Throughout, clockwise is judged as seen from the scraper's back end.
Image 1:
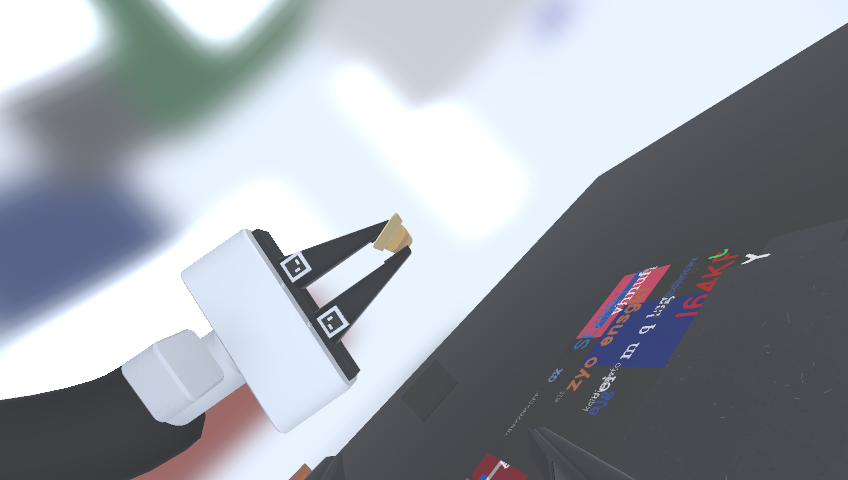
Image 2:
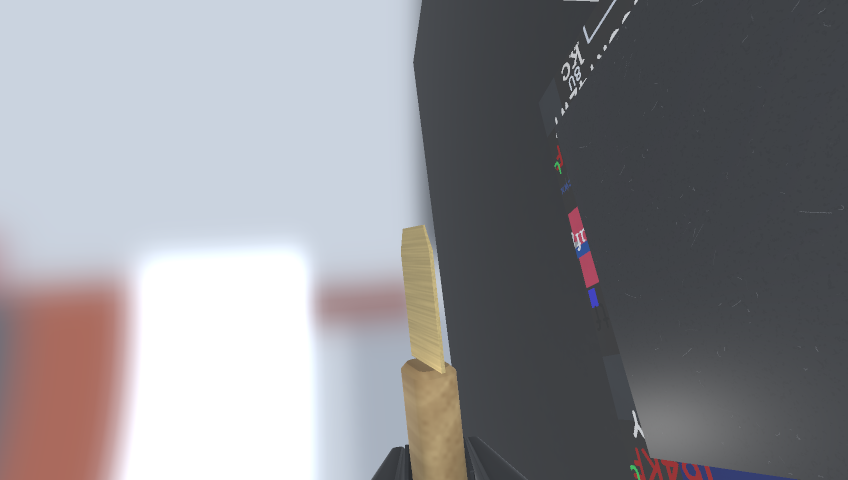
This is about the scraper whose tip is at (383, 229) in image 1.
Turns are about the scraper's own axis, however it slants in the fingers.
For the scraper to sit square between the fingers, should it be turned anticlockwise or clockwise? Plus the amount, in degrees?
21° anticlockwise
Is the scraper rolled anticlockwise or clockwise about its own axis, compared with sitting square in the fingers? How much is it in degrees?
21° clockwise
